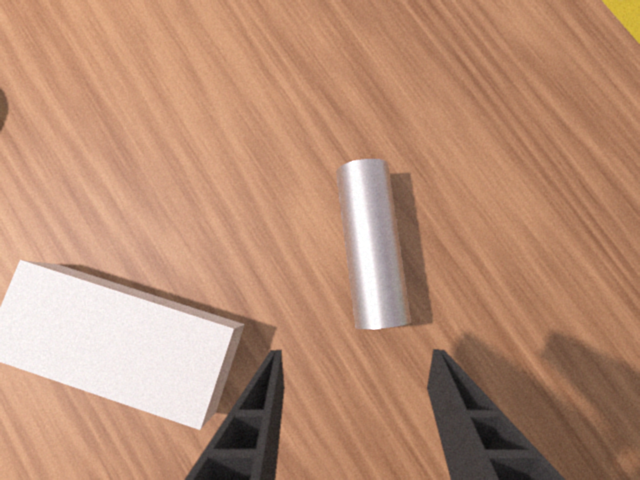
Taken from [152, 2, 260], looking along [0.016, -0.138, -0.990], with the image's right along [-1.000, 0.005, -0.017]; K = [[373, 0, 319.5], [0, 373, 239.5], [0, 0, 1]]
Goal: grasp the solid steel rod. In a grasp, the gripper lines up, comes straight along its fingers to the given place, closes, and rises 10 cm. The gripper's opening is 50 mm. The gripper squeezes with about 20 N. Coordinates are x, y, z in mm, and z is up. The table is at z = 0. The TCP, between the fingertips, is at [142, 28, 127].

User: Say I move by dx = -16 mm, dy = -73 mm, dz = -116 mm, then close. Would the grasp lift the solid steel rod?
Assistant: Yes

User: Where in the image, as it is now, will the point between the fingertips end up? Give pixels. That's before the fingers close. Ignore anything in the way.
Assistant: [364, 222]

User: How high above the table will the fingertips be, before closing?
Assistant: 11 mm
